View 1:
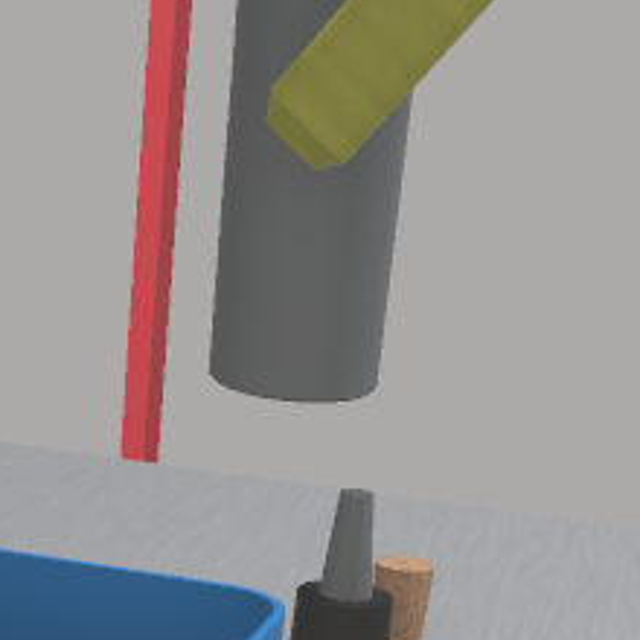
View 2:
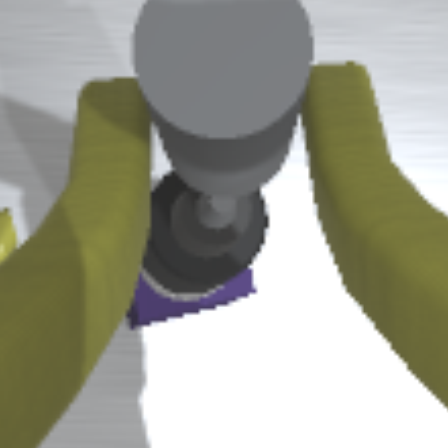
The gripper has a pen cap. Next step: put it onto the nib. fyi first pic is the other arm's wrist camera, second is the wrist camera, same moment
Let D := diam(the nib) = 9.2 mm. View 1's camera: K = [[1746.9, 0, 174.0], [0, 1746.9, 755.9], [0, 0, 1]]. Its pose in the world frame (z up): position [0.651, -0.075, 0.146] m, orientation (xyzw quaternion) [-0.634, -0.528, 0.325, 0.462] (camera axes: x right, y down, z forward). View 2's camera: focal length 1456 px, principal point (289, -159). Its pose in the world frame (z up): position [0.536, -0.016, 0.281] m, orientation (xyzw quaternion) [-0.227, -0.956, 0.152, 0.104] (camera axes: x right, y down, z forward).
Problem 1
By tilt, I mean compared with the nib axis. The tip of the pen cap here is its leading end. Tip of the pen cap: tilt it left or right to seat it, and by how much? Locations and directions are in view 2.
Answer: Left by 5.6°
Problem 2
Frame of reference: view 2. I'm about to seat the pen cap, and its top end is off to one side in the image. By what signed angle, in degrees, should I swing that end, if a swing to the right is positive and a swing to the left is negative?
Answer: 5.6°
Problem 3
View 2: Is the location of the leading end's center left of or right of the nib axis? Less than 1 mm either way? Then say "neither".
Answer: neither
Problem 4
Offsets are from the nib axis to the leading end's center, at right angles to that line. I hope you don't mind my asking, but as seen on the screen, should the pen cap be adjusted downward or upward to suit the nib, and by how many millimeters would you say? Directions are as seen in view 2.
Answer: Downward, 6.3 mm
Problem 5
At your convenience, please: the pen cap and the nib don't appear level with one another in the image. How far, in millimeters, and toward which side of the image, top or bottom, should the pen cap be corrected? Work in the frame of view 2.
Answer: Toward the bottom, 6.3 mm
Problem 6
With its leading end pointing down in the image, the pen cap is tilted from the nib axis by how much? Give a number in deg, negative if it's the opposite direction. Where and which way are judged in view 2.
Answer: -0.9
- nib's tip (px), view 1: (357, 492)
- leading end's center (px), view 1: (292, 380)
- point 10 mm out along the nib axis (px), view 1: (371, 371)
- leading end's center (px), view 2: (227, 131)
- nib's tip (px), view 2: (222, 200)
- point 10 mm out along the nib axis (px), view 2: (231, 190)
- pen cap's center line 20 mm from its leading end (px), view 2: (225, 102)
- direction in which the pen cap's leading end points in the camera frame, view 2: [-0.03, 0.33, 0.94]
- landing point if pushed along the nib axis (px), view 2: (220, 143)
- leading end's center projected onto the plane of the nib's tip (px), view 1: (282, 483)
